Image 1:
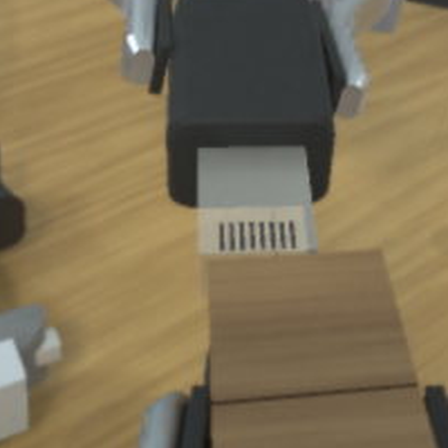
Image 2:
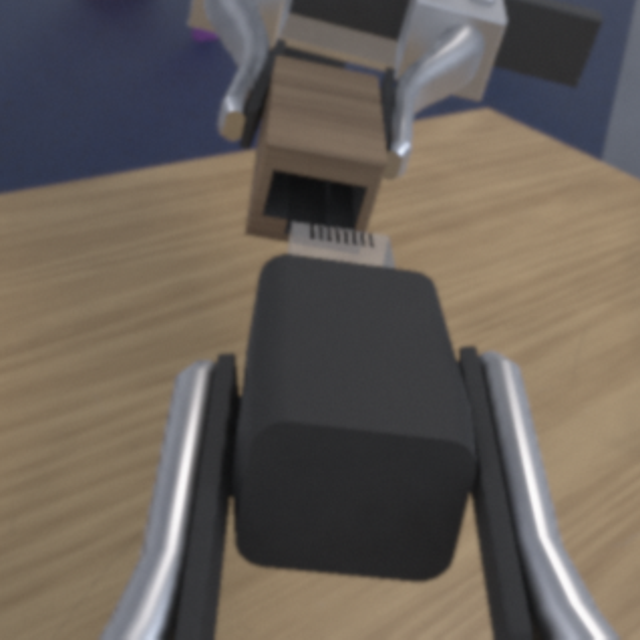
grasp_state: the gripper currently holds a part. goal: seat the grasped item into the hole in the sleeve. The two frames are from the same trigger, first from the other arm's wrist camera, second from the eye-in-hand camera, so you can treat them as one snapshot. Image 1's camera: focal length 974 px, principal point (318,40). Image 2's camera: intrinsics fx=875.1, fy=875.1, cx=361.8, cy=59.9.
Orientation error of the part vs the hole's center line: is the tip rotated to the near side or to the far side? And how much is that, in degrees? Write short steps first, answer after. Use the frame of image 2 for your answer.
If it were straight, the part would be seen about 38° from end-on
It's seen about 27° from end-on
Its tail end leans 38 - 27 = 11° to the near side, so its tip points to the far side
=> 11° to the far side
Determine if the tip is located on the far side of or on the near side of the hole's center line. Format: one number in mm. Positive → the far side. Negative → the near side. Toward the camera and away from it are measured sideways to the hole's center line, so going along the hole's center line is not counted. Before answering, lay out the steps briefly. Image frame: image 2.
Image 2: tip at (336,253), hole at (314,201)
Image 1: tip at (257,275), hole at (295,315)
Let g be the gap along the axis, d the offset away from image 2's camera, and s the offset to the right in image 2
s ≈ 2.7 mm
In image 2 it looks 6.1 mm out along the axis: 0.57 g + 0.82 d - 0.02 s = 6.1
In image 1 it looks 4.3 mm out along the axis: 0.68 g - 0.7 d + 0.23 s = 4.3
Solving: g = 7.7 mm, d = 2.2 mm
=> 2.2
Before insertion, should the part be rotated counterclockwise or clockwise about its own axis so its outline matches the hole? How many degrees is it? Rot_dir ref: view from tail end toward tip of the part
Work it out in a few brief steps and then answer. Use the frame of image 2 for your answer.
Across its tip, its midline runs from (288,246) to (383,259)
Matched to the hole, that would run from (288,244) to (382,261)
So it's rolled about 3° counterclockwise
=> 3° clockwise
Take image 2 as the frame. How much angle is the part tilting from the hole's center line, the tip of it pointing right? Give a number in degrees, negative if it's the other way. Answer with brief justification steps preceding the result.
Tip at (336,253)
30 mm back along its center line: (348,414)
If it were straight, that would be at (339,466)
The difference has a component of 8.1 px right
At about 11.35 px/mm, that's 8.1 / 11.35 = 0.7 mm
Its tail end leans asin(0.7 / 30) = 1° that way, so its tip points left
=> -1
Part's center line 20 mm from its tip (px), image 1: (248,135)
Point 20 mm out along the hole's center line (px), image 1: (277,187)
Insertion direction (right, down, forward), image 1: [0.12, 0.45, -0.89]
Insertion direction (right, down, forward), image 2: [-0.04, -0.44, 0.90]
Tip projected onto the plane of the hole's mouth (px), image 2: (335,215)
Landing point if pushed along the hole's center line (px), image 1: (262,331)
